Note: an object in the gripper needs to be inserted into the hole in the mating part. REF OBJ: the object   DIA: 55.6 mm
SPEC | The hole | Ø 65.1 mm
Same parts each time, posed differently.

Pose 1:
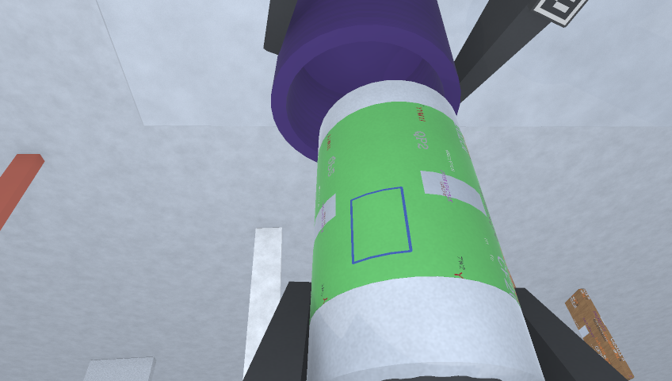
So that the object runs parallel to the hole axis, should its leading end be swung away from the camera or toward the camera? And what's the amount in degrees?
toward, 6°
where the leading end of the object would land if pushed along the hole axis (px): (385, 119)
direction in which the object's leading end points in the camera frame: [0.00, -0.74, 0.67]
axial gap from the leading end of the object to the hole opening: 11 mm

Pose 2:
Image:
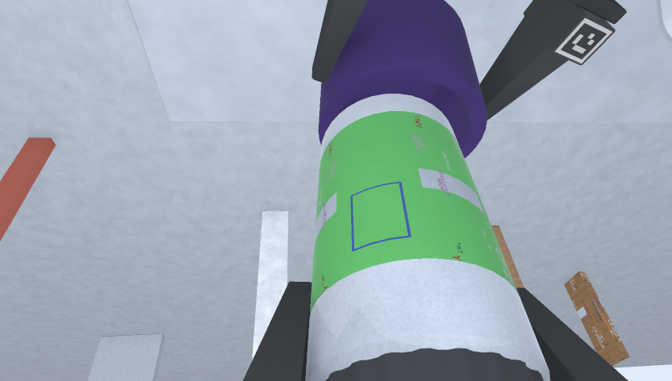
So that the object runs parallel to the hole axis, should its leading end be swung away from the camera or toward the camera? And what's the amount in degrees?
toward, 15°
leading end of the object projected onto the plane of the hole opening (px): (384, 119)
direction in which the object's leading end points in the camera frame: [0.01, -0.66, 0.75]
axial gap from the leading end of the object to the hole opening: 19 mm

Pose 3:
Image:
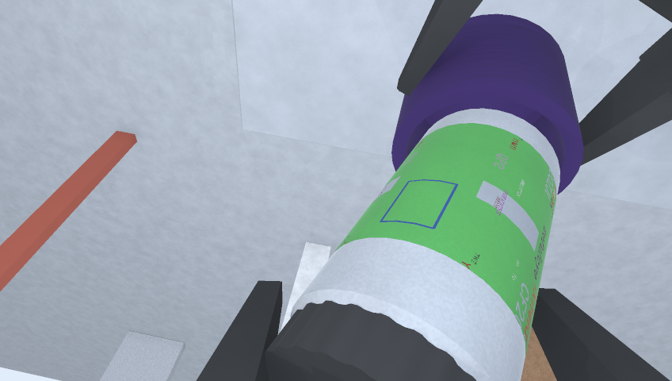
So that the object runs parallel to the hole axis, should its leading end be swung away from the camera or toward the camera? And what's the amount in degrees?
toward, 14°
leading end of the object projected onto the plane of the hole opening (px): (483, 152)
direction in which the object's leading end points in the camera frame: [0.49, -0.54, 0.68]
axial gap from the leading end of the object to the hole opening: 10 mm

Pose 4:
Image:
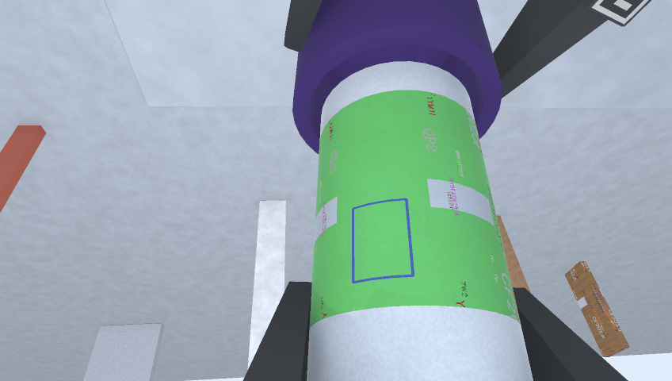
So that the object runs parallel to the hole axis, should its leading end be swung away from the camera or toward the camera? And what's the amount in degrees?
0°
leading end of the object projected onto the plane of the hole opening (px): (394, 116)
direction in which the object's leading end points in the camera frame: [0.02, -0.85, 0.53]
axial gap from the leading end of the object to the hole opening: 0 mm

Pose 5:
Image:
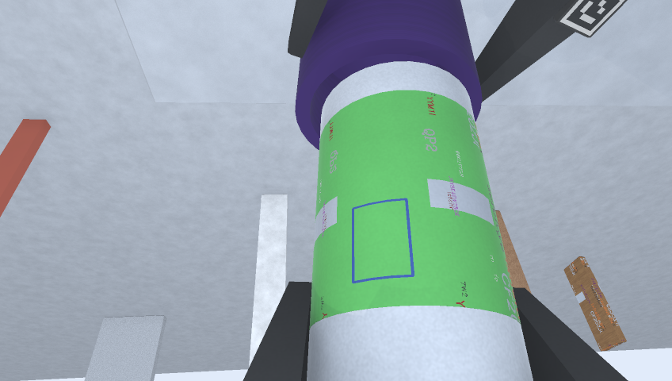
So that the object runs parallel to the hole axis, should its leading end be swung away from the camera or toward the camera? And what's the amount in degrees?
toward, 1°
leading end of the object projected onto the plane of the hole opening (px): (392, 94)
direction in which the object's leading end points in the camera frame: [0.02, -0.85, 0.53]
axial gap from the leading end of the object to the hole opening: 12 mm

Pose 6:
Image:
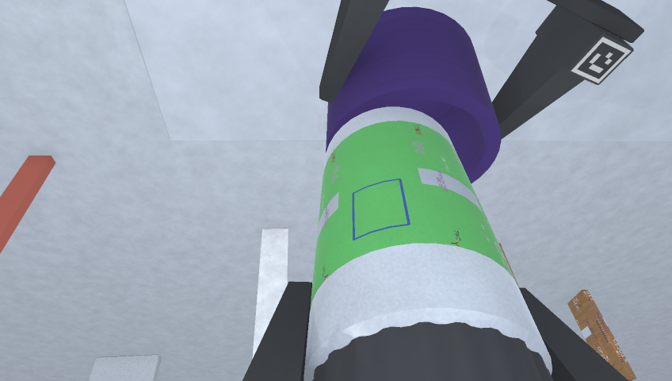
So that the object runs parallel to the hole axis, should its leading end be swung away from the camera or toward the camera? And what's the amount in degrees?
toward, 19°
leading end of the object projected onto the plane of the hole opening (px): (387, 150)
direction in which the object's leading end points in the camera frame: [0.02, -0.57, 0.82]
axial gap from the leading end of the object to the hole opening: 8 mm

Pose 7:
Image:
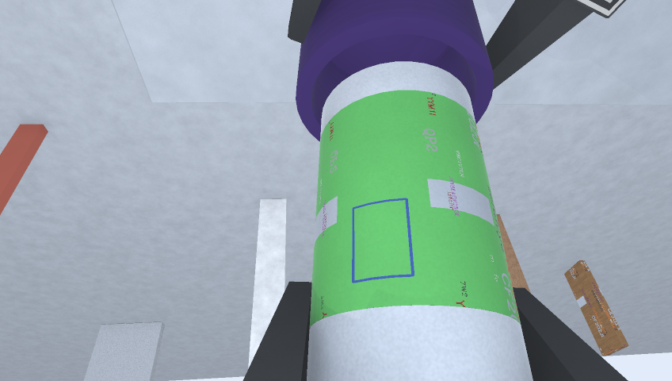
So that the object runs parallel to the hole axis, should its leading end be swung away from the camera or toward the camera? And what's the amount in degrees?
0°
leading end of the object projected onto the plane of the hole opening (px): (393, 98)
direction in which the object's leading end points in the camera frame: [0.02, -0.85, 0.53]
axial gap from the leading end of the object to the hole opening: 10 mm
